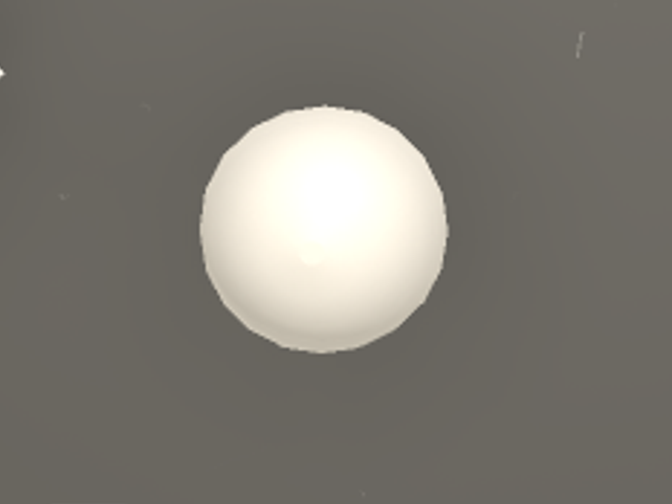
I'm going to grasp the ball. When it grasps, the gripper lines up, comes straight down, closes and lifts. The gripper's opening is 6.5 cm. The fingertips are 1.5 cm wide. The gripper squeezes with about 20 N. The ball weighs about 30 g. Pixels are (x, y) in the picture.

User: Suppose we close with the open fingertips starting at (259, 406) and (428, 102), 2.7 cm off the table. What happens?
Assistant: It's held firmly, and lifts cleanly.
